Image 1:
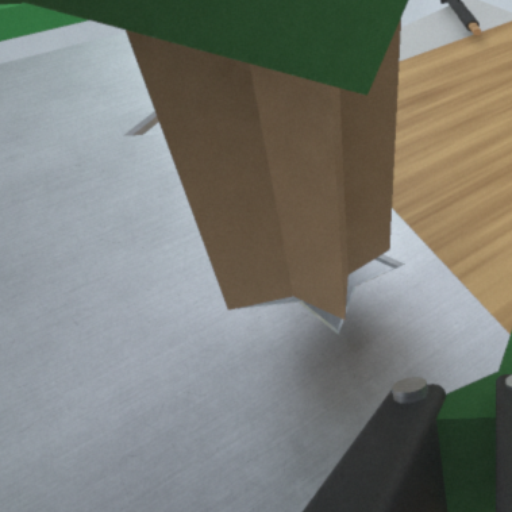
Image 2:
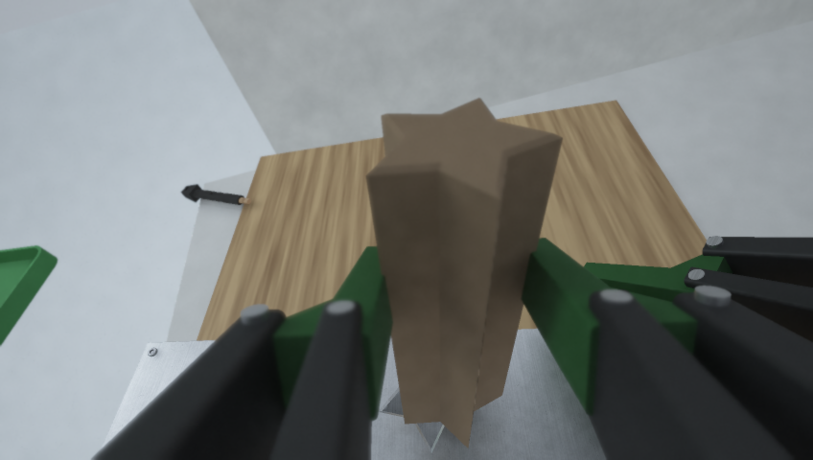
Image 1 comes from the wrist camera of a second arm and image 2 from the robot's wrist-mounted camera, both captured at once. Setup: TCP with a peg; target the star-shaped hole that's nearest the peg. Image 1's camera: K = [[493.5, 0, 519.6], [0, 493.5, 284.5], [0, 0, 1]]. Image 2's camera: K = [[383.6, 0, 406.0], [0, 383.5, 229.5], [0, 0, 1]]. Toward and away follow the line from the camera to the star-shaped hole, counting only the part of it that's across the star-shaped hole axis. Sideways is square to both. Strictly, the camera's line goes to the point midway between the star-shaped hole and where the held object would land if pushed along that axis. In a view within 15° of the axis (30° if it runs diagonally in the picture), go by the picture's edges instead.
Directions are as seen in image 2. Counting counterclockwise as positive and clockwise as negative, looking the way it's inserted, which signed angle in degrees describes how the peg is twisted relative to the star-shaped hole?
15°
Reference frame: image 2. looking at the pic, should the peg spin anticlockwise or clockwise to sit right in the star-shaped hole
clockwise
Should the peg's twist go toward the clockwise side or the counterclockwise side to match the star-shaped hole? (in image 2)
clockwise
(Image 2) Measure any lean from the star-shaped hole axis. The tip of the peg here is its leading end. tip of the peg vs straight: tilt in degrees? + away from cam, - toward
-9°
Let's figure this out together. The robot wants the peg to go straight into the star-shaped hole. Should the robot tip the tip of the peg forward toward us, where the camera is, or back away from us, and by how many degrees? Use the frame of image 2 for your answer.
Back away from us, 9 degrees.
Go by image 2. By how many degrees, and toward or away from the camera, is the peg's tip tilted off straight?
9 degrees, toward the camera.
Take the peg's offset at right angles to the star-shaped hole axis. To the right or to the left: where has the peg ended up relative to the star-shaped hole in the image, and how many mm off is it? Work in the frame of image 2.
To the right, 8.2 mm
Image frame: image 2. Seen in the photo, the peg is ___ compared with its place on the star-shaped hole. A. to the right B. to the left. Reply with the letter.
A
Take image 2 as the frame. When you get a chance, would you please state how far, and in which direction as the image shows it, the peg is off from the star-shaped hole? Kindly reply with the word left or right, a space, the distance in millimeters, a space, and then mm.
right 8.2 mm
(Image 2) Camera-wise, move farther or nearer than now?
Farther
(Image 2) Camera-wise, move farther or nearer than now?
Farther
